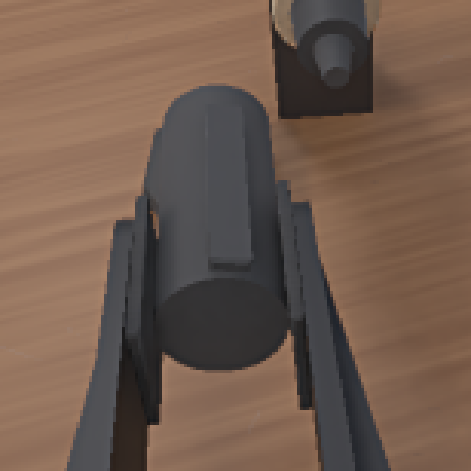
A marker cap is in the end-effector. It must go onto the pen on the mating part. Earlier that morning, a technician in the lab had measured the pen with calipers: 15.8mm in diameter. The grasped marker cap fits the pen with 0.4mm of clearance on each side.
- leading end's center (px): (216, 127)
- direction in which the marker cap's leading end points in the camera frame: [-0.07, -0.58, 0.81]
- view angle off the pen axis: 37°
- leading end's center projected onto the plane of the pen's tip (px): (217, 81)

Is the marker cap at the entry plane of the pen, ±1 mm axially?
no

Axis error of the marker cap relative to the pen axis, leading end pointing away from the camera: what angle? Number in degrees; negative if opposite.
3

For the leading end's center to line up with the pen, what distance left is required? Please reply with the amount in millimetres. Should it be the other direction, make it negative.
-22.5

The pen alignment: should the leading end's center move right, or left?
right
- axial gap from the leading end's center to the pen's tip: 13.5 mm
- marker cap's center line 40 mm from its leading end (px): (221, 294)
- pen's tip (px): (336, 77)
